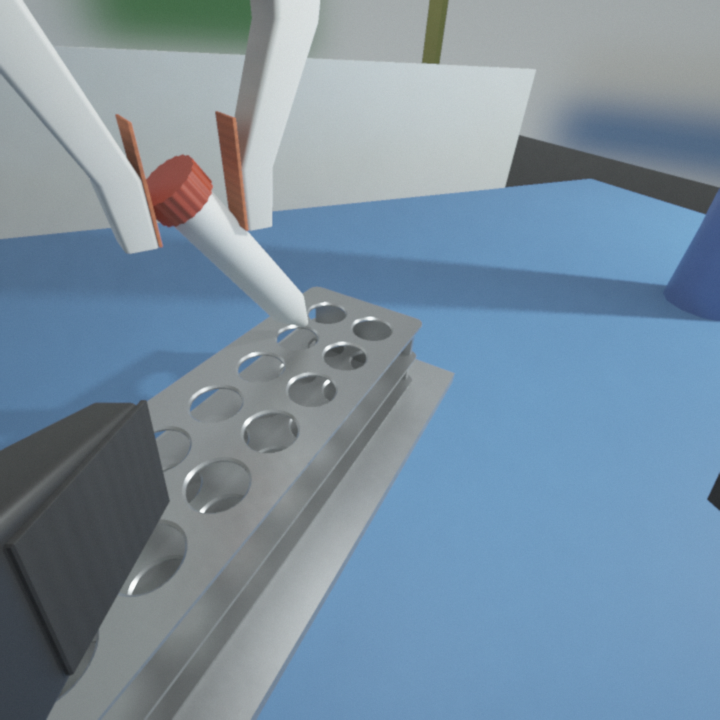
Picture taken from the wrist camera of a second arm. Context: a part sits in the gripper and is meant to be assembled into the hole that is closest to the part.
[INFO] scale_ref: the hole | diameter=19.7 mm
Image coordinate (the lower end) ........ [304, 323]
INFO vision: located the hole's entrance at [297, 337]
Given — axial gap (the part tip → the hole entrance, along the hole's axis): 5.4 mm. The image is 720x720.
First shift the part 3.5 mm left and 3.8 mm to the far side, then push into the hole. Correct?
Not yet. That move goes the wrong way. Swing the part's top 28° right and 21° to the far side, pivoting on its lower end. Move the part 3.5 mm left and 3.8 mm to the near side. Then push it straight in.
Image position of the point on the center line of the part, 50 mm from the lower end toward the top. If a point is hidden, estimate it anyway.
[239, 257]
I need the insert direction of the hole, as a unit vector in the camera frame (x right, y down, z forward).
[-0.05, 0.78, 0.62]
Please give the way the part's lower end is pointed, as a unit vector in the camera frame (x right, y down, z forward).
[0.38, 0.43, 0.82]
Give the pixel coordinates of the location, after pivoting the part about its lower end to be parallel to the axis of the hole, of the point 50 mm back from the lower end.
[300, 219]
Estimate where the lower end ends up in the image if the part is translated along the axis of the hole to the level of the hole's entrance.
[304, 332]
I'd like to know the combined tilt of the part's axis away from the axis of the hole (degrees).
35°
